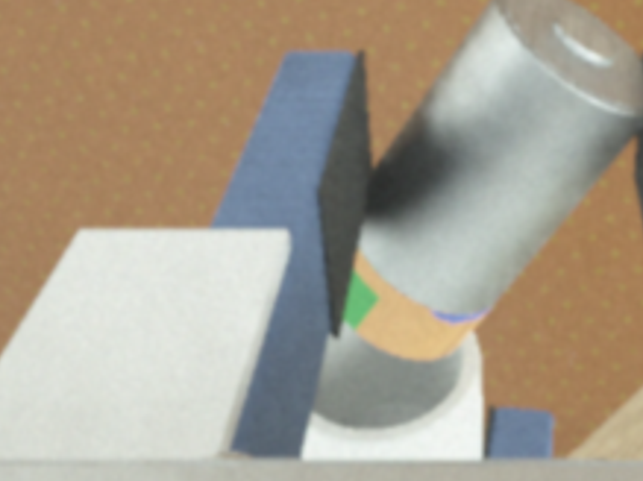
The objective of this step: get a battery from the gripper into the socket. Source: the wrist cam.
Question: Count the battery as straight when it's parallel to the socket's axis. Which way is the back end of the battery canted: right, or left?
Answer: It's canted right.

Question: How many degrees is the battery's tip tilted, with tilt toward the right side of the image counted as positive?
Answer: -32°

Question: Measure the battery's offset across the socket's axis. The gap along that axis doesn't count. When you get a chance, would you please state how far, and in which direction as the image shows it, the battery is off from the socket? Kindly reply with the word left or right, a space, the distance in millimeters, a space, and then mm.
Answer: right 3 mm

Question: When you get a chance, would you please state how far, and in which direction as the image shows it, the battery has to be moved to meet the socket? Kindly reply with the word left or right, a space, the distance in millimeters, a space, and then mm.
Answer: left 3 mm
